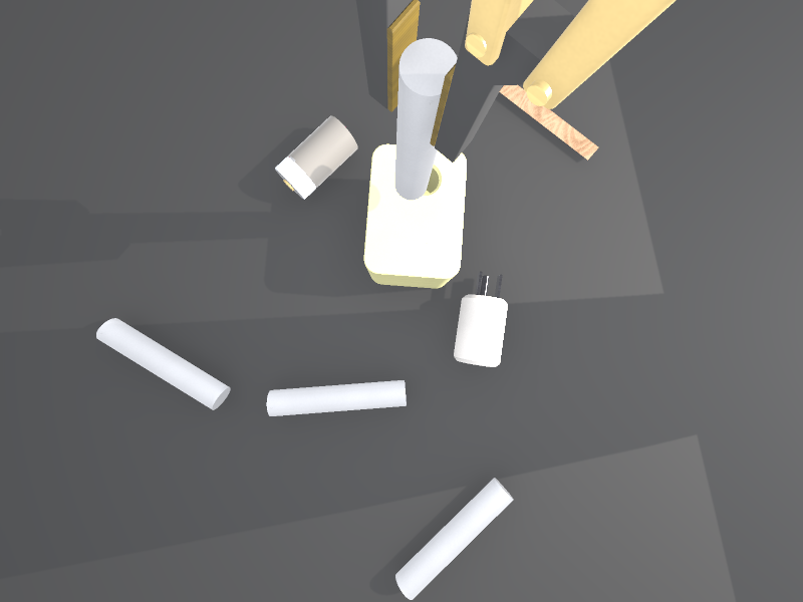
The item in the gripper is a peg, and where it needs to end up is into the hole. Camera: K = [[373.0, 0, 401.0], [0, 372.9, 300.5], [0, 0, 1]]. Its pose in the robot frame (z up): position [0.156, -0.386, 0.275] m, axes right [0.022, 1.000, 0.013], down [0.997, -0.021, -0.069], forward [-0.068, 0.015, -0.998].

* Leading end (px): [411, 184]
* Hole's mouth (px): [424, 178]
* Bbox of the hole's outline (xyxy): [409, 164, 439, 193]
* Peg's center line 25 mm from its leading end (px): [414, 163]
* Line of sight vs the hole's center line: 22.5°
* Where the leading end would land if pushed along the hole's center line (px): [409, 196]

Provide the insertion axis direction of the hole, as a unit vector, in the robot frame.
[0.00, 0.00, -1.00]

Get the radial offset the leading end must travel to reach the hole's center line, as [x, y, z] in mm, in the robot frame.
[-9.9, 8.2, 0.0]

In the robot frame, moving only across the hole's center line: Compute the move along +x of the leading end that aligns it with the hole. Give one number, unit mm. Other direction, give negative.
-10

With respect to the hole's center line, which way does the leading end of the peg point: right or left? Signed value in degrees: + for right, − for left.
-1.2

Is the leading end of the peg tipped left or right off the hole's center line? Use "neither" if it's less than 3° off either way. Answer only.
neither

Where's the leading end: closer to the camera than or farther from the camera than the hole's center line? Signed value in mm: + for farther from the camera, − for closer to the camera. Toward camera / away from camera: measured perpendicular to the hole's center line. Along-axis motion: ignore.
-11

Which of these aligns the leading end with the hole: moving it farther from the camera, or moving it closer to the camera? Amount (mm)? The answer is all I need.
11 mm farther

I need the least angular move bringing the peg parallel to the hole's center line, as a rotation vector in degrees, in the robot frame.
[1, -1, 0]

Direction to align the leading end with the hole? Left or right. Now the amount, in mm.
6 mm right

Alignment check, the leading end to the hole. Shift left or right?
Right
